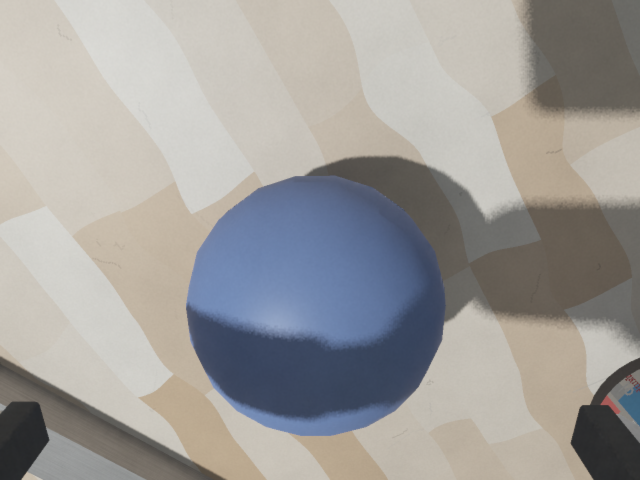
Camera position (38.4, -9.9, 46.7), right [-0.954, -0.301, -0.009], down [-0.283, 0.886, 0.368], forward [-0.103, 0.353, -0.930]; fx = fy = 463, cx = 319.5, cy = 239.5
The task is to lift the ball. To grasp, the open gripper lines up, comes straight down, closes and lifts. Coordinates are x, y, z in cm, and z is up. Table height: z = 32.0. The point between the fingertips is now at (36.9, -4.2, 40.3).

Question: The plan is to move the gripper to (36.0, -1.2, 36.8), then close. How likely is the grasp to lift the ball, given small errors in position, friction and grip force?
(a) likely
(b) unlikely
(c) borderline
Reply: b

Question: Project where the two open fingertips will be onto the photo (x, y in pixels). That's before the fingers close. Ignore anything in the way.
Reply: (142, 417) and (482, 419)

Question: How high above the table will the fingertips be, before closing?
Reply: 4.8 cm

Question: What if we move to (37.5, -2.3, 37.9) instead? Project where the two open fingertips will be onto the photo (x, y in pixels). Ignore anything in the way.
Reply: (68, 399) and (458, 401)
